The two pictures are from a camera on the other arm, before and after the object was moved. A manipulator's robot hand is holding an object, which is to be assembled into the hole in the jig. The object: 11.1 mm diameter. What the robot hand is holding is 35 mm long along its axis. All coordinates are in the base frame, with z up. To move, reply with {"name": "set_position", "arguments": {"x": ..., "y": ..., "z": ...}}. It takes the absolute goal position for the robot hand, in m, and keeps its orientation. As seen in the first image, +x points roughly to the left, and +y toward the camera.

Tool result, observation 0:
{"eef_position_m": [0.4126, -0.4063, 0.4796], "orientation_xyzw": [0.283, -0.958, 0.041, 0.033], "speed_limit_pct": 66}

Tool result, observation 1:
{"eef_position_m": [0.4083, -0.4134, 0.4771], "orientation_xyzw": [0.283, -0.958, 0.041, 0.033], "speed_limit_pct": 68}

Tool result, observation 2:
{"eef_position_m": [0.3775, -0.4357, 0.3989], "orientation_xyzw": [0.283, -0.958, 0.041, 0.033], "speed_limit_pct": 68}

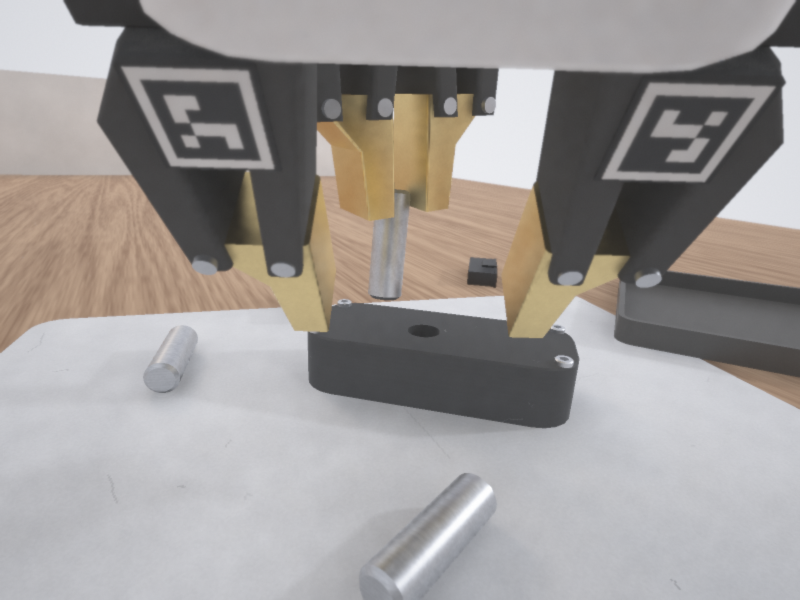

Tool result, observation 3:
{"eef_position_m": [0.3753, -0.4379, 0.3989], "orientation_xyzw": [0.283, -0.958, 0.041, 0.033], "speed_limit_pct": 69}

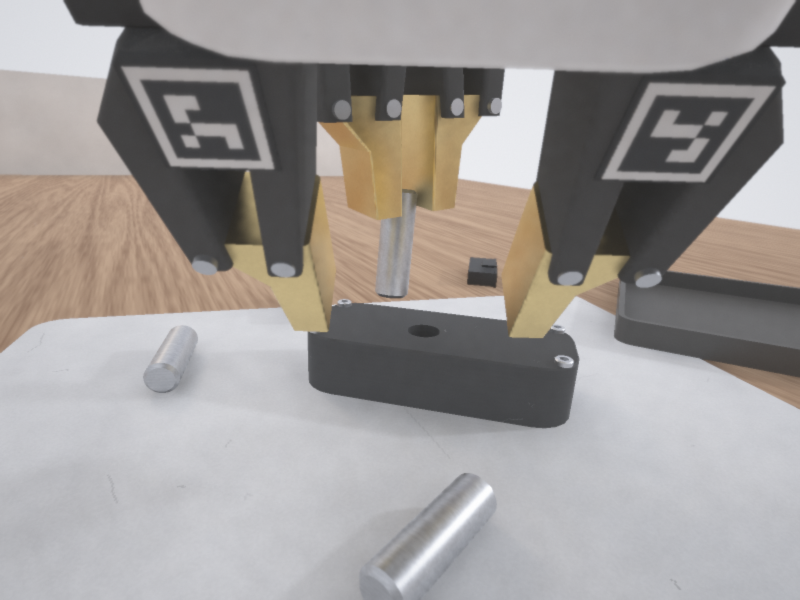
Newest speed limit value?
69%

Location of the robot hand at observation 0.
[0.4126, -0.4063, 0.4796]
